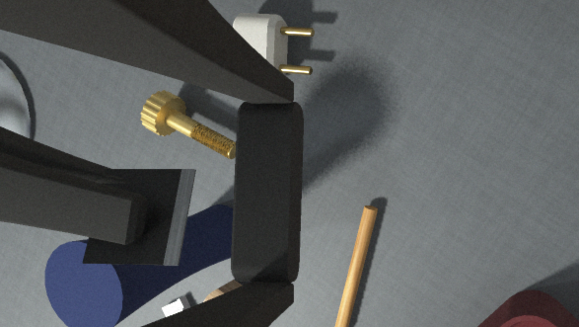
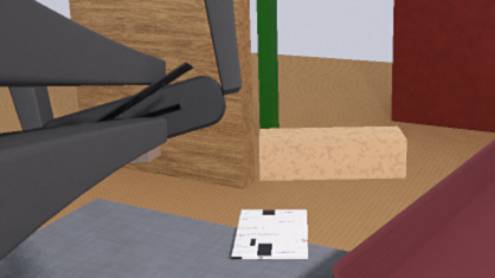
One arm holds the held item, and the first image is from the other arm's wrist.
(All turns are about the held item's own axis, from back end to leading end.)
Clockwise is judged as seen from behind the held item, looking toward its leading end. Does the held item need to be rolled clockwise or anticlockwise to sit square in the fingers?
clockwise
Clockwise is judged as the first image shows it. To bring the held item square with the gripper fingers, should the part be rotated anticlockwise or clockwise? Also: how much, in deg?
anticlockwise, 32 deg
